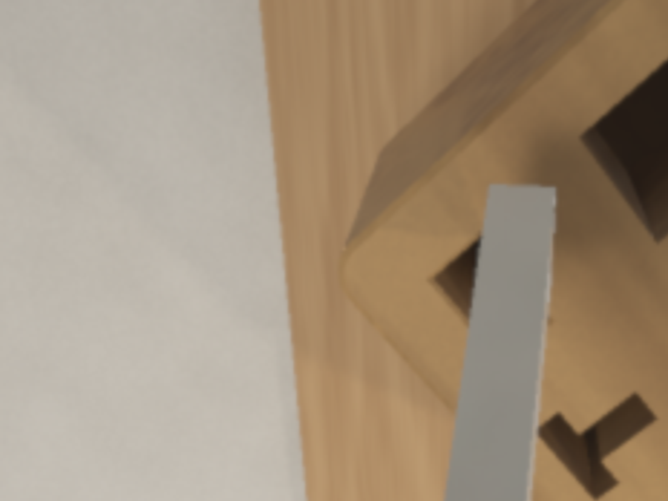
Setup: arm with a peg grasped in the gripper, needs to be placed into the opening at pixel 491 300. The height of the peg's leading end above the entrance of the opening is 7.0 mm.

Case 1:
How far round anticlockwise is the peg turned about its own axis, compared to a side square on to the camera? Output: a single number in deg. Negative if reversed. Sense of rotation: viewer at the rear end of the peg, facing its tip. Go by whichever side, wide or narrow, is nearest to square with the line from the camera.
+4
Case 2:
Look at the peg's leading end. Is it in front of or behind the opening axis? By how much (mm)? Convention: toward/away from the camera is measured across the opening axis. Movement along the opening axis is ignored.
In front, 8 mm
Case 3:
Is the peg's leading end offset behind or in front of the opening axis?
In front
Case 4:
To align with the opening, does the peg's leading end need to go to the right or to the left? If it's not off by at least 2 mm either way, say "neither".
Left
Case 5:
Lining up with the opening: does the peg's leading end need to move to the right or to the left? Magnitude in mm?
Left, 3 mm
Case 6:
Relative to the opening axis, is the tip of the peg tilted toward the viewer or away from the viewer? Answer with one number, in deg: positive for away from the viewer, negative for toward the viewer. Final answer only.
-22
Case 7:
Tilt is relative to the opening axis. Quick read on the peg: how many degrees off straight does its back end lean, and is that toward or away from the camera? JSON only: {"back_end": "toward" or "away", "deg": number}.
{"back_end": "away", "deg": 22}
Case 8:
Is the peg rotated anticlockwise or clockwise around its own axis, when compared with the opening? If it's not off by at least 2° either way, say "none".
Clockwise
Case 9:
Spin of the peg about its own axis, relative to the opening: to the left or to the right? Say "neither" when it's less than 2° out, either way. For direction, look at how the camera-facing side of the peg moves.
Right
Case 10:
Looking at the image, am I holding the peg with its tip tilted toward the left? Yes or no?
No
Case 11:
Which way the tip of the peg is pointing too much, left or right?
It points too much to the right.
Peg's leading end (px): [521, 235]
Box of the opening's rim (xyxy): [432, 236, 548, 359]
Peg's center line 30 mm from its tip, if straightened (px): [529, 339]
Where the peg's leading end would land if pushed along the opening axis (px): [519, 217]
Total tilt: 23°
